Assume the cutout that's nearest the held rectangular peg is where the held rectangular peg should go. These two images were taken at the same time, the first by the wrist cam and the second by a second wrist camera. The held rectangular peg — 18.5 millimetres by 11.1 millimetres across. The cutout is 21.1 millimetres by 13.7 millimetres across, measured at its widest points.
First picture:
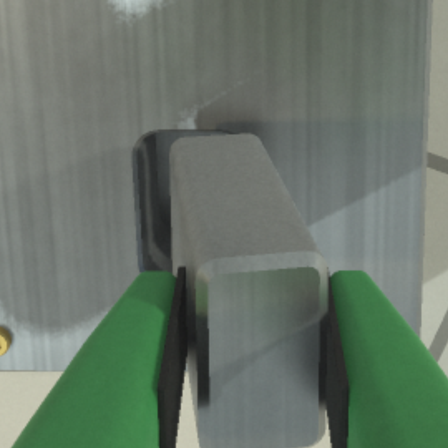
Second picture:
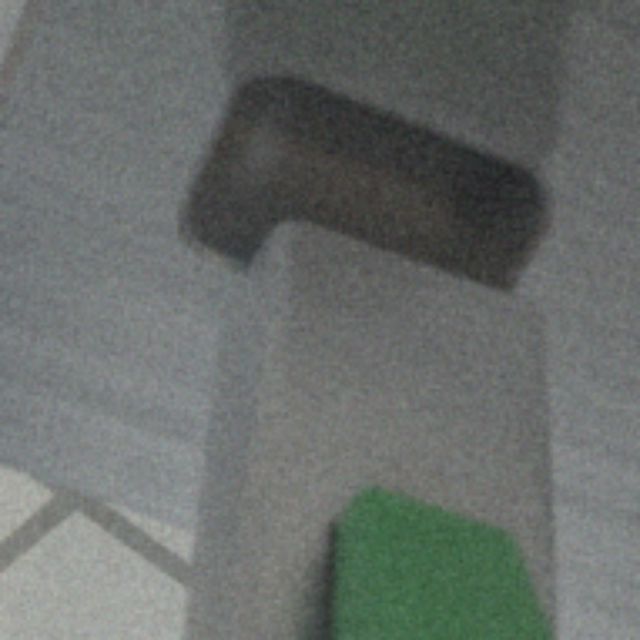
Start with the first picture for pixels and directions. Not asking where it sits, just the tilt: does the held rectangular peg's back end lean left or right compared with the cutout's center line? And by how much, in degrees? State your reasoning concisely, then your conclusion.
Tip at (216, 205)
30 mm back along its center line: (257, 339)
If it were straight, that would be at (187, 359)
The difference has a component of 64.3 px right
At about 11.47 px/mm, that's 64.3 / 11.47 = 5.6 mm
Its back end leans asin(5.6 / 30) = 11° that way, so its tip points left
Final answer: Right, 11°
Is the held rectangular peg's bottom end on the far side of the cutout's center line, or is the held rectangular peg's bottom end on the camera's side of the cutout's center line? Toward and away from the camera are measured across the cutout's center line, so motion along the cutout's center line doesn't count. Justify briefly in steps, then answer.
The first picture: tip at (216, 205), cutout at (192, 211)
The second picture: tip at (383, 309), cutout at (365, 215)
Let g be the gap along the axis, d the offset away from the first picture's camera, and s the offset to the right in the first picture
s ≈ 2.7 mm
In the first picture it looks -1.3 mm out along the axis: 0.45 g + 0.89 d - 0.02 s = -1.3
In the second picture it looks 5.9 mm out along the axis: 0.52 g - 0.52 d + 0.68 s = 5.9
Solving: g = 4.3 mm, d = -3.6 mm
Final answer: Camera's side
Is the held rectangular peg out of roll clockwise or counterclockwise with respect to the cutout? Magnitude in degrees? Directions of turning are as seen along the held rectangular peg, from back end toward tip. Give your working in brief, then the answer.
Across its tip, its midline runs from (178, 208) to (254, 203)
Matched to the cutout, that would run from (178, 209) to (254, 202)
So it's rolled about 1° clockwise
Final answer: Clockwise, 1°
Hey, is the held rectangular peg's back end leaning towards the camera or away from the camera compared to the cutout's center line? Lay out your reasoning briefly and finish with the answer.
Tip at (216, 205)
30 mm back along its center line: (257, 339)
If it were straight, that would be at (187, 359)
The difference has a component of 29.3 px towards the camera
At about 10.04 px/mm, that's 29.3 / 10.04 = 2.9 mm
Its back end leans asin(2.9 / 30) = 6° that way, so its tip points away from the camera
Final answer: Towards
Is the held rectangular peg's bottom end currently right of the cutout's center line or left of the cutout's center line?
Right
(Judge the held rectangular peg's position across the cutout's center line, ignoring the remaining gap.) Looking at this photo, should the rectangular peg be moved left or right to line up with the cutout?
It should be moved left.
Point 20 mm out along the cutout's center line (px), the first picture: (171, 298)
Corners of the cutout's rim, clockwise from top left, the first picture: (134, 133), (244, 133), (248, 286), (143, 285)
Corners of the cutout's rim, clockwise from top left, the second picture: (252, 65), (563, 189), (467, 352), (170, 241)
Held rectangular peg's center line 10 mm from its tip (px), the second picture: (378, 431)
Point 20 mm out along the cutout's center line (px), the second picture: (364, 406)
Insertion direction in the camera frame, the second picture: [0.01, -0.55, 0.83]
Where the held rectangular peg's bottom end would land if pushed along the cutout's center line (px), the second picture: (383, 273)
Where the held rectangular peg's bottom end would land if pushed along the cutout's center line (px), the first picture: (219, 191)
